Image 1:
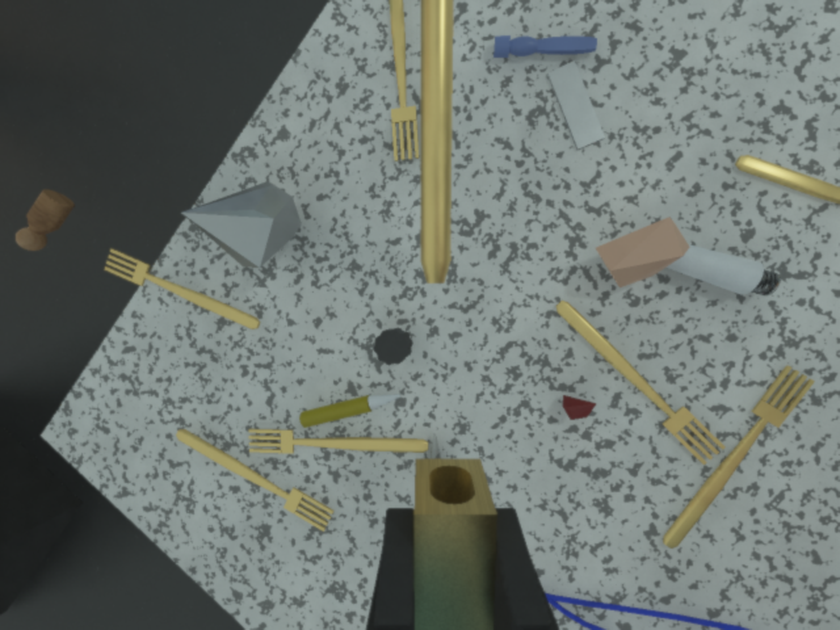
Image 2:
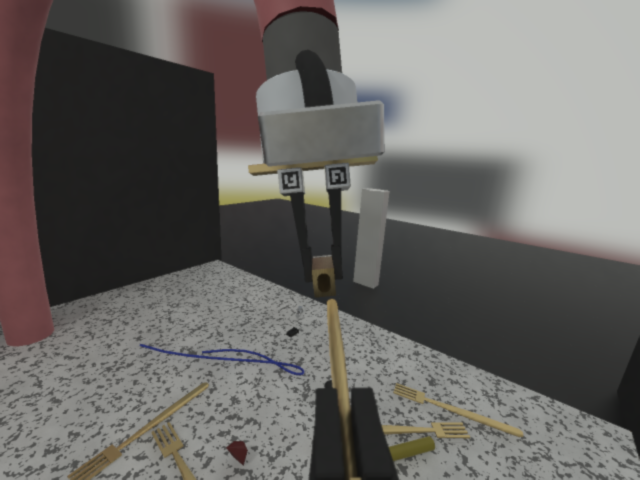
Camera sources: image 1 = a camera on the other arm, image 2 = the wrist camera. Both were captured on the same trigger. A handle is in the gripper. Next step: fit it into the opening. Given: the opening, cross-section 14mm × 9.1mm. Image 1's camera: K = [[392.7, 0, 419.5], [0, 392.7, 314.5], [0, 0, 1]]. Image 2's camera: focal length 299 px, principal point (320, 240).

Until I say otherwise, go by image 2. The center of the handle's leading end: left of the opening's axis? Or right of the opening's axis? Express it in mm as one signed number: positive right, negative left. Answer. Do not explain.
3
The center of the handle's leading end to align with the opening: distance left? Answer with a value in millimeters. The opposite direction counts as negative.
3
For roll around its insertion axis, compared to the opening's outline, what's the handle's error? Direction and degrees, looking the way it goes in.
Clockwise 5°
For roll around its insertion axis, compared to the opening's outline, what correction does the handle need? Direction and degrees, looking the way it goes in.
Counterclockwise 5°
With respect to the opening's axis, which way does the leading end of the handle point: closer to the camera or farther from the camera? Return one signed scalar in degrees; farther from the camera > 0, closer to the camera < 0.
0
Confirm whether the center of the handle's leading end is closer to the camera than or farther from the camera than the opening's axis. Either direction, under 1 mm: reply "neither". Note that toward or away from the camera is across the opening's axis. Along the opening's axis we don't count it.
neither
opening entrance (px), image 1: (451, 483)
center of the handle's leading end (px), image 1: (435, 282)
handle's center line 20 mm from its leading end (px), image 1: (436, 173)
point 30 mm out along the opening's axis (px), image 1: (453, 342)
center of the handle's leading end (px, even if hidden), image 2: (331, 305)
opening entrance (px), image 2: (324, 282)
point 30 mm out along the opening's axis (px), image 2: (324, 298)
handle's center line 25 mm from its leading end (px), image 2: (333, 325)
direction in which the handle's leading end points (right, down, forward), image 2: [0.00, -0.17, 0.99]
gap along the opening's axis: 42 mm
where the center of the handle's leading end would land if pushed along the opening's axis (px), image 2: (329, 281)
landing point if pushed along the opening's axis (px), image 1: (434, 484)
